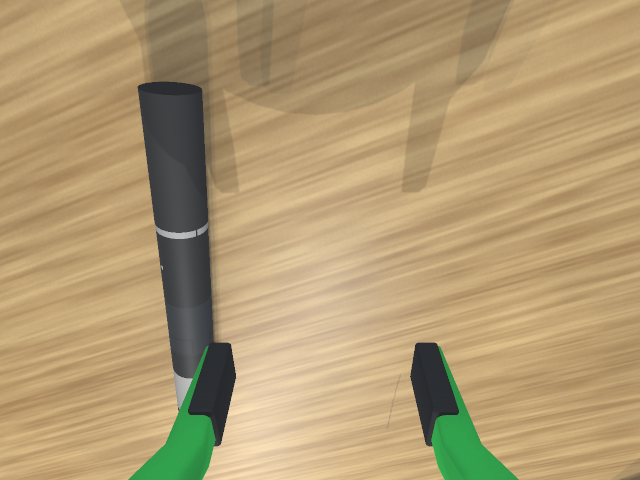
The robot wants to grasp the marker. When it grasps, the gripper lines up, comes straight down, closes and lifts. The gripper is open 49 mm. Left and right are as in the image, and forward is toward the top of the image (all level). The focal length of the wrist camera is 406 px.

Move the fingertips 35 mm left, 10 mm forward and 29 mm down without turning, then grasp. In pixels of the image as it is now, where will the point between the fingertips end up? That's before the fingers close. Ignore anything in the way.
[216, 268]

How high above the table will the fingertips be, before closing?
13 mm

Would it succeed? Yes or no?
No
